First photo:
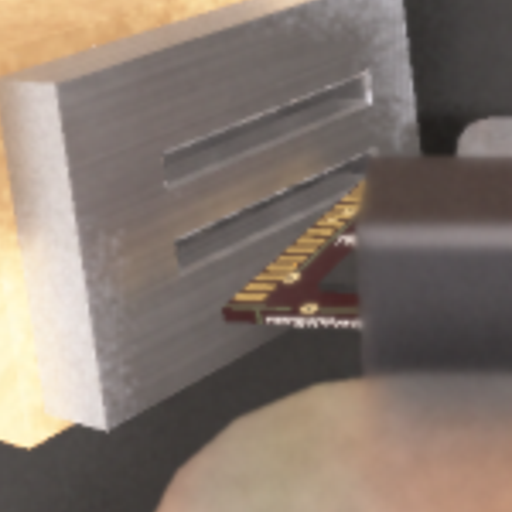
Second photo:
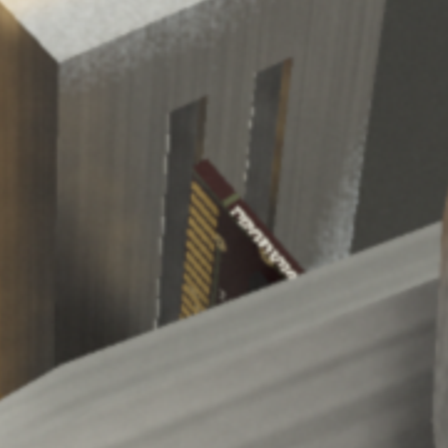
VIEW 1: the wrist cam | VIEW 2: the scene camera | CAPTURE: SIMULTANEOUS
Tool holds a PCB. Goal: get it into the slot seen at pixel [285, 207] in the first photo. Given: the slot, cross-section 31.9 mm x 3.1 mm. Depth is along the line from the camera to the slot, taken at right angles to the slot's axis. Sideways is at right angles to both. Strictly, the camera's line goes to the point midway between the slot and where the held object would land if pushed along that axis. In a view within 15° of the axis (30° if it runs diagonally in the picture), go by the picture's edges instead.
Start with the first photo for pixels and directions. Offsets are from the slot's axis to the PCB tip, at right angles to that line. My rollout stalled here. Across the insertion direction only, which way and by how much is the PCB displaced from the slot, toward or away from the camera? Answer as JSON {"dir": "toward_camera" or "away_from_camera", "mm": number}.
{"dir": "toward_camera", "mm": 2.0}

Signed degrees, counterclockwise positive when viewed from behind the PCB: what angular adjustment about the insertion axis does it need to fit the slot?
-8

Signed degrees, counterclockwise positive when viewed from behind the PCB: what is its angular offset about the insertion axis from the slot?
+8

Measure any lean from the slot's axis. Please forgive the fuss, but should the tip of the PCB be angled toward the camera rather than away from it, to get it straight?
No

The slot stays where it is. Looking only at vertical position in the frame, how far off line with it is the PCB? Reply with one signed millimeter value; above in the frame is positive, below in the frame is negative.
-3.7 mm

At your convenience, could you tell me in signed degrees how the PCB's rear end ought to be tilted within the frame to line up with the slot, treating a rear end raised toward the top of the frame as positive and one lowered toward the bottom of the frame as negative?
-7°

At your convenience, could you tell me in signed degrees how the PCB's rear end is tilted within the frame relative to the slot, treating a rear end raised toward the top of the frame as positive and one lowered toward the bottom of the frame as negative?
+7°
